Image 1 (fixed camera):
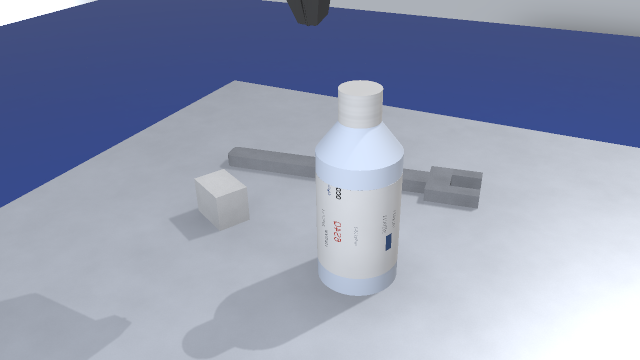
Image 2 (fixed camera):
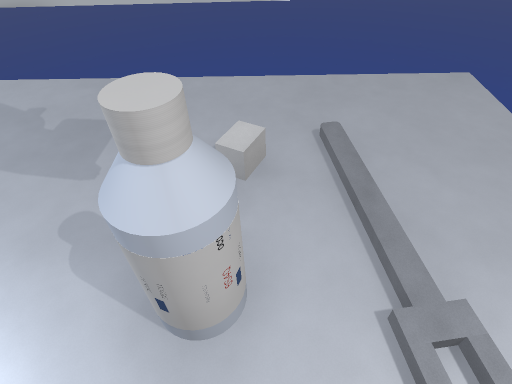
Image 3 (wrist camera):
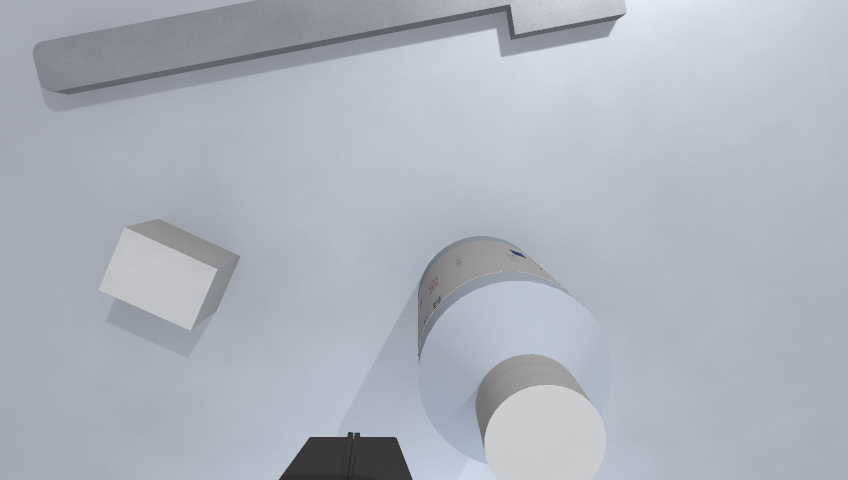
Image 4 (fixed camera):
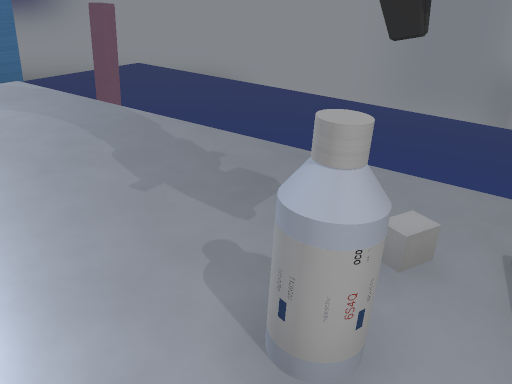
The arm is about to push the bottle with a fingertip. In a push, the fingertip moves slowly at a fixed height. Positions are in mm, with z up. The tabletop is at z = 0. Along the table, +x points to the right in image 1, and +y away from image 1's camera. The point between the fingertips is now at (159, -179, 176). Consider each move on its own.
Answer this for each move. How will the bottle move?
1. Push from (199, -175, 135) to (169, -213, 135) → It starts to tip over.
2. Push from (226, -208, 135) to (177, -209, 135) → It starts to tip over.
